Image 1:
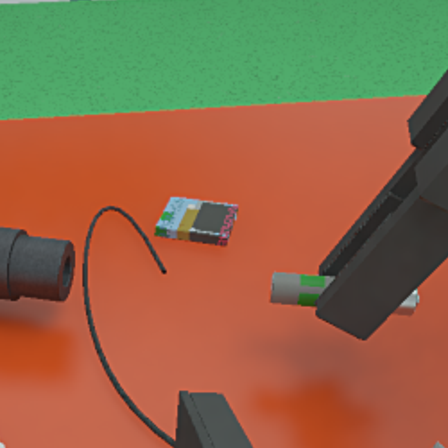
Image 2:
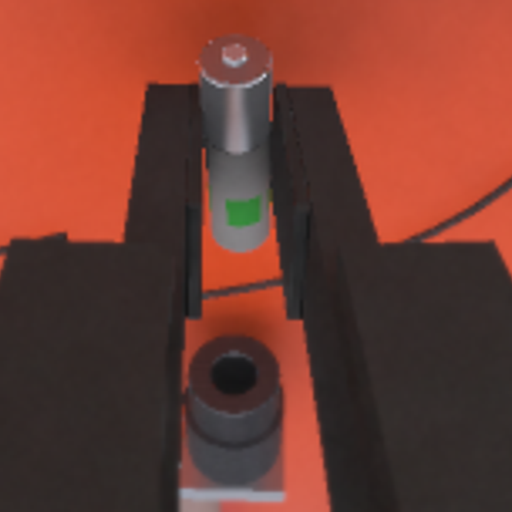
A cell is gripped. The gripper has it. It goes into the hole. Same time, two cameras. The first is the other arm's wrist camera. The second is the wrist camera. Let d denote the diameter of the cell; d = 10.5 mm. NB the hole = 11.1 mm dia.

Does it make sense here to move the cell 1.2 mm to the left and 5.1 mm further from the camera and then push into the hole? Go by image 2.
Yes. It's already straight, so go ahead.
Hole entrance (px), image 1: [67, 271]
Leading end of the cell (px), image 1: [271, 287]
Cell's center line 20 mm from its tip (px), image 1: [334, 292]
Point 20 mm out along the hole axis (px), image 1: [121, 278]
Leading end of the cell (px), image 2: [240, 228]
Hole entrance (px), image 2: [234, 373]
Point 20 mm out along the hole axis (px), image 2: [234, 336]
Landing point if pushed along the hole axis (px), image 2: [239, 392]
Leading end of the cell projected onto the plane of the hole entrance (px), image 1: [65, 261]
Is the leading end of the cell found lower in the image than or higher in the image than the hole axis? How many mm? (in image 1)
Higher, 3.6 mm
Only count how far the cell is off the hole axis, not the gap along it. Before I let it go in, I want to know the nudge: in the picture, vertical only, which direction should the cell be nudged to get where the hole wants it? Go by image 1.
Down
